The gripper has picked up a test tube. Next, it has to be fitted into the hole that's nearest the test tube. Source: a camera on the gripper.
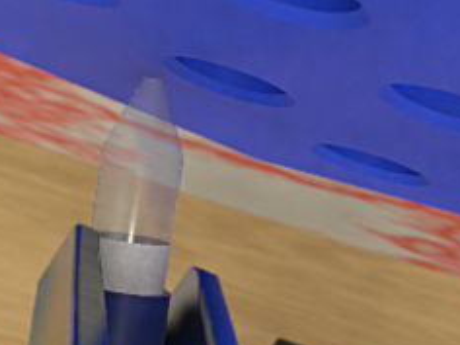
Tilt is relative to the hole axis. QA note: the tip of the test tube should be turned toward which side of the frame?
Right
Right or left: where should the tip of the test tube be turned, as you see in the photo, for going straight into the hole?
right
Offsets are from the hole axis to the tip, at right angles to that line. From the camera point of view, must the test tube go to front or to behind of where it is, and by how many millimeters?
To front, 4.0 mm
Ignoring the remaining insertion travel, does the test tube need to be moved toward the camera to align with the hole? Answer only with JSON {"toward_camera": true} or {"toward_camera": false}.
{"toward_camera": true}
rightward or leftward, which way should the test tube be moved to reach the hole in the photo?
rightward
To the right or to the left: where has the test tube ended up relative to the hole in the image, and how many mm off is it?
To the left, 7.8 mm
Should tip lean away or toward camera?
away
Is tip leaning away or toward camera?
toward
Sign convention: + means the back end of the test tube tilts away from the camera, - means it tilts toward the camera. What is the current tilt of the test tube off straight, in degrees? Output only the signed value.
+11
